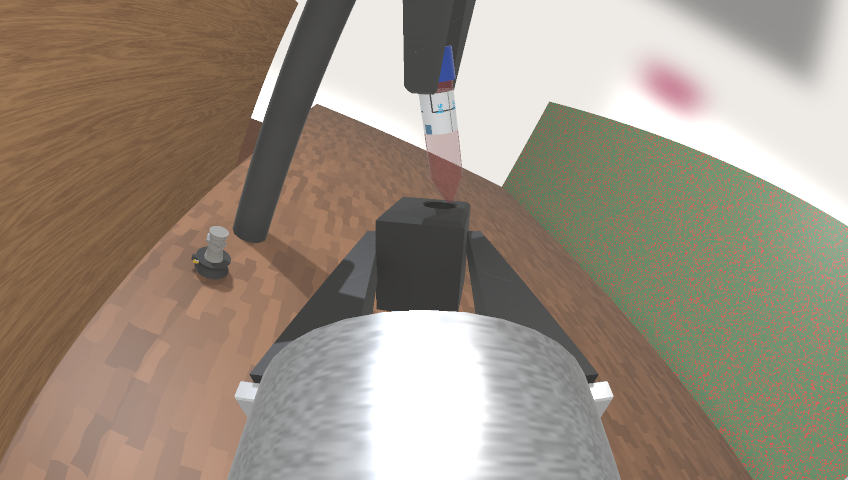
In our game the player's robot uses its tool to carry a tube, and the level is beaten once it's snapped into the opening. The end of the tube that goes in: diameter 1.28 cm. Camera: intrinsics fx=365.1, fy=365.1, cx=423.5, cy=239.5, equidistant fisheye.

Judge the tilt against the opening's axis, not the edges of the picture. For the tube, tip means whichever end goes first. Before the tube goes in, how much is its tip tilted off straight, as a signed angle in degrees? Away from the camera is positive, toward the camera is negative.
+13.1°

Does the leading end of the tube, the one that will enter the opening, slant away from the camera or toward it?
away

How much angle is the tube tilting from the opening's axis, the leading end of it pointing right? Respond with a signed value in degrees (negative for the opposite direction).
9.2

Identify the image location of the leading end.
(449, 201)

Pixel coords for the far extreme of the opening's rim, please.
(440, 200)

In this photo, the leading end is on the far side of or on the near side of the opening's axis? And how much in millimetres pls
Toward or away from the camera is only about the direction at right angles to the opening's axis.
near side, 2.5 mm

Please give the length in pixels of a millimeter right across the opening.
2.4

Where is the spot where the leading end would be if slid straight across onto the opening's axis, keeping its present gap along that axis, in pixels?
(440, 199)

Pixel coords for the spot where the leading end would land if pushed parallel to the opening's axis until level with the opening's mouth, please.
(449, 206)

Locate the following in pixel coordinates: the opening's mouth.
(440, 204)

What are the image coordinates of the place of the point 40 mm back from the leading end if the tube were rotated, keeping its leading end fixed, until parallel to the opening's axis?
(454, 103)

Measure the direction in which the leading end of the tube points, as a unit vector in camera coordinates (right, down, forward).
[0.14, 0.85, 0.52]
